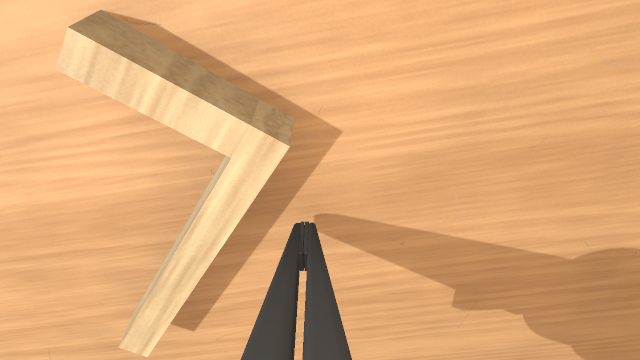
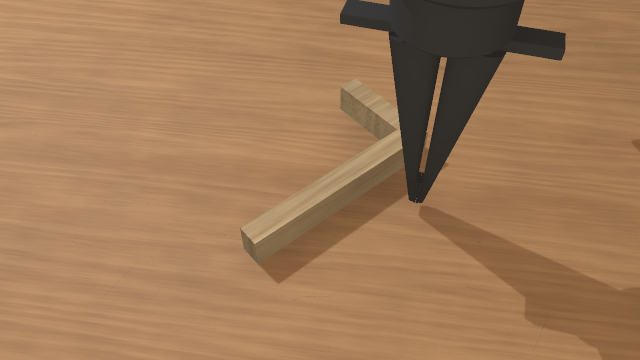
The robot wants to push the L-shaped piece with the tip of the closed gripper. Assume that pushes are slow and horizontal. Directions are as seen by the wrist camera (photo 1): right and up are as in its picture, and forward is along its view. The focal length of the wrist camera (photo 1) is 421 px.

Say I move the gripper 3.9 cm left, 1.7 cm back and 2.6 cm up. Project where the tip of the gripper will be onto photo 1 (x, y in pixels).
(195, 165)

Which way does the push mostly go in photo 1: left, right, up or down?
left

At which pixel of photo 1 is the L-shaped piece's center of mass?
(188, 208)

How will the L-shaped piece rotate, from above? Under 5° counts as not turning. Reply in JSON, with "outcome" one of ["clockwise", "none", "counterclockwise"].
{"outcome": "counterclockwise"}

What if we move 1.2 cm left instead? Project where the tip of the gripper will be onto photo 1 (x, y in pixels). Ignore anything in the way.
(276, 230)
